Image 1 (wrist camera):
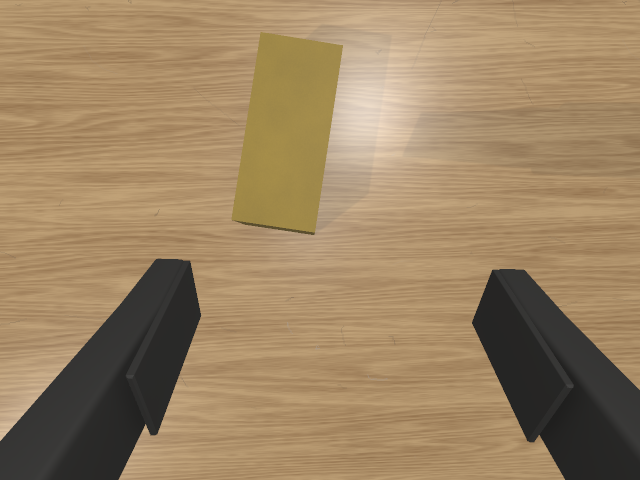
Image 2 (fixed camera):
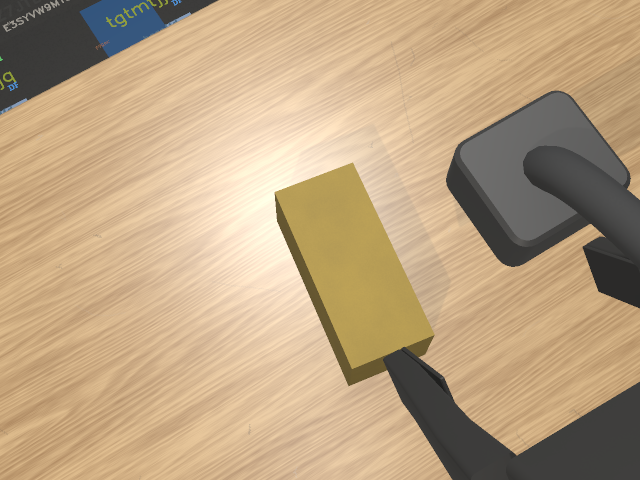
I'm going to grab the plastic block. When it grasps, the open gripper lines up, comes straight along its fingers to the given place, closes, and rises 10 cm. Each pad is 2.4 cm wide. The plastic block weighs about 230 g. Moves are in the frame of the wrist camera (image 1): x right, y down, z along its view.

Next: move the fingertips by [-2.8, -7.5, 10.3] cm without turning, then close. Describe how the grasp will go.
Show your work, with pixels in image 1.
Open fingertips: [208, 143] and [361, 149]
Their height above the table: 3.5 cm
Way in: clear.
The fingers overlap it by 2.1 cm from their tips.
Width at the pads: 5.2 cm
Once gripped, the pads press on it about 5° from head-on.
Weight: about 230 g
Center of mass: [289, 143]
The pads can hold that.
Answer: It's held firmly, and lifts cleanly.
